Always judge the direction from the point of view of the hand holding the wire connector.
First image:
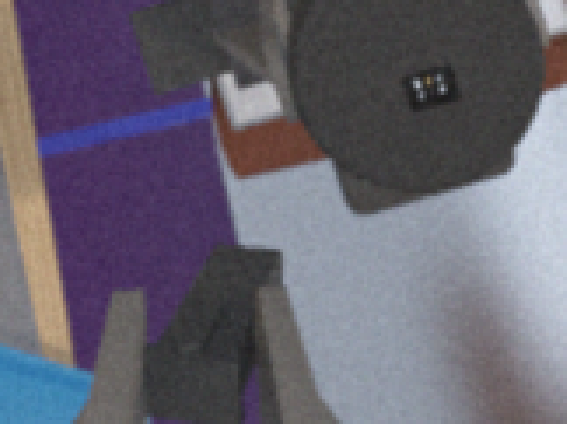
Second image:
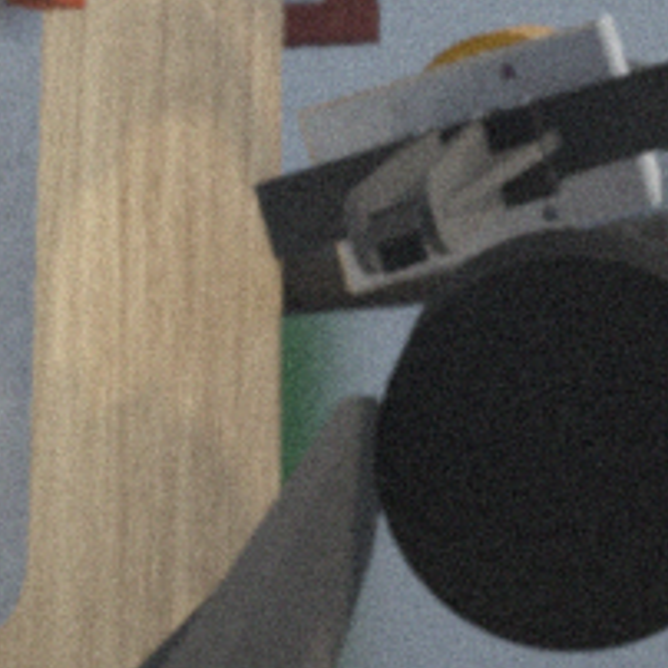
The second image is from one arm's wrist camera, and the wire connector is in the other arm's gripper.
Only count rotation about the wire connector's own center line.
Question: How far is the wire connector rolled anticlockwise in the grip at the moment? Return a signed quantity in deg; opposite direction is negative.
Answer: +0.6
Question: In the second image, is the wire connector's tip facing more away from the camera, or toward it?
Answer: toward
